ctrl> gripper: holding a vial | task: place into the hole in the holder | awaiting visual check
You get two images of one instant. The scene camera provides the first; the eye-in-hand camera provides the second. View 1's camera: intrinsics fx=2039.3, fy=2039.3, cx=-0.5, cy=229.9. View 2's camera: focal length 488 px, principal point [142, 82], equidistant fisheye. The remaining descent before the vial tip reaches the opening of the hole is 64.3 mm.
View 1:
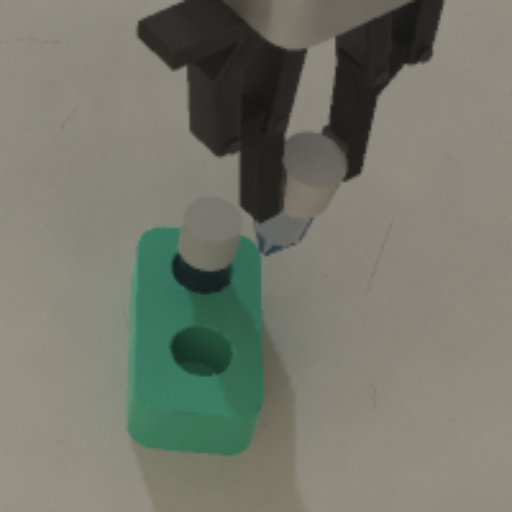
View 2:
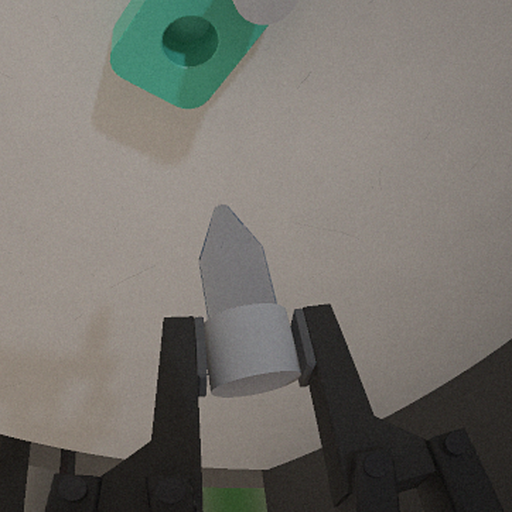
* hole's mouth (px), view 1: [202, 350]
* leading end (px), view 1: [265, 249]
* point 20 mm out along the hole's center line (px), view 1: [211, 311]
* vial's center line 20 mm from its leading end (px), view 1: [286, 211]
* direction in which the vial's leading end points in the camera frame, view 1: [-0.18, 0.54, 0.82]
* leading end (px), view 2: [221, 209]
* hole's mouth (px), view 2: [190, 42]
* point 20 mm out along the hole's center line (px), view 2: [196, 72]
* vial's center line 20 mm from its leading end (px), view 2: [236, 279]
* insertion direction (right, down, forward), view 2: [-0.01, -0.52, 0.85]
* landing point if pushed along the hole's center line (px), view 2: [195, 77]
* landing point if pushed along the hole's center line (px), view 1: [231, 379]

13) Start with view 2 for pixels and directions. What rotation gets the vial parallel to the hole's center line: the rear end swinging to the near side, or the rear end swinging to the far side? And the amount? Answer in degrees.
near side, 9°

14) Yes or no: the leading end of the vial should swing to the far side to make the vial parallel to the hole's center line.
yes

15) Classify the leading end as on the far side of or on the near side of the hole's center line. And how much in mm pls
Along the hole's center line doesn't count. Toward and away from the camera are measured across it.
far side, 13.8 mm

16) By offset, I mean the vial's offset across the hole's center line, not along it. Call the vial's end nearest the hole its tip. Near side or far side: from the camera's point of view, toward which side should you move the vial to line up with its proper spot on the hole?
Near side
